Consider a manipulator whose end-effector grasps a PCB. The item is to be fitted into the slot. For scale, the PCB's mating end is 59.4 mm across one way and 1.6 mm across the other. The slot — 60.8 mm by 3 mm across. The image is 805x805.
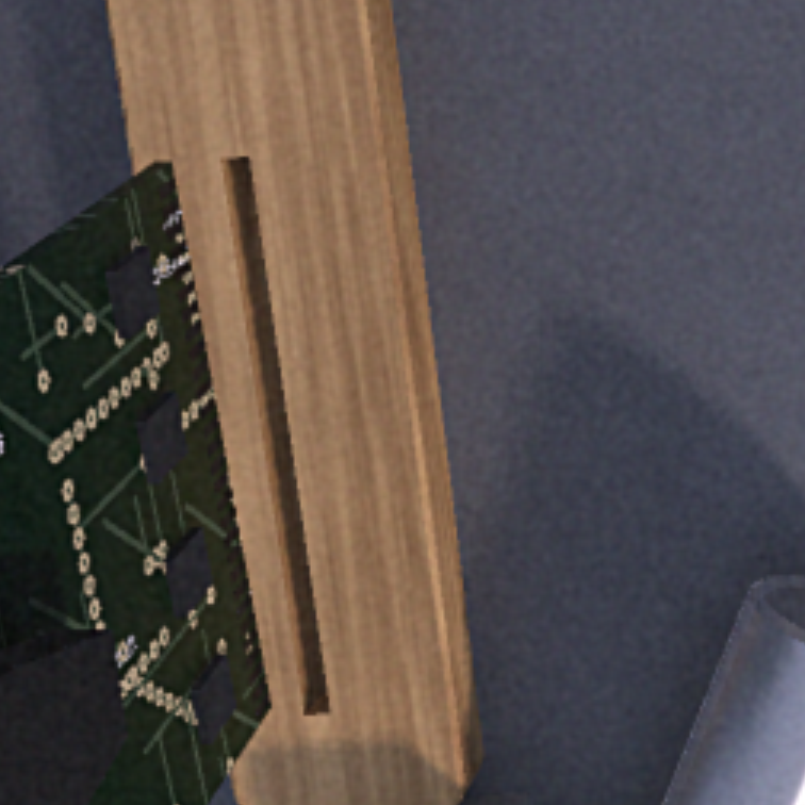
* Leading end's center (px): (218, 451)
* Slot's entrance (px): (277, 447)
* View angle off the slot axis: 24.6°
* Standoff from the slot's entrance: 11 mm
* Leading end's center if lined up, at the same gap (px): (237, 476)
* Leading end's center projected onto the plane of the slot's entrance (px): (259, 423)

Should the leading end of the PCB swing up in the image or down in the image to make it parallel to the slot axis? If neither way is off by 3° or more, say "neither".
Down

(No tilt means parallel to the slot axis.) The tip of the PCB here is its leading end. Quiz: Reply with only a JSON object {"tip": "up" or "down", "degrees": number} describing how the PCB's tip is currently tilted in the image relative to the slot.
{"tip": "up", "degrees": 10.0}

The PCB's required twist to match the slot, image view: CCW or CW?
CCW

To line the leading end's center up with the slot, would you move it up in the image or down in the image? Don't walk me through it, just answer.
Down

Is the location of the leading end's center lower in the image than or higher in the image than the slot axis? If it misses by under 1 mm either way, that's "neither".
Higher

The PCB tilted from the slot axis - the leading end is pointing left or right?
Right

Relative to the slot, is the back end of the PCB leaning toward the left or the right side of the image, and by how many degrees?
Toward the left side, 1.6 degrees
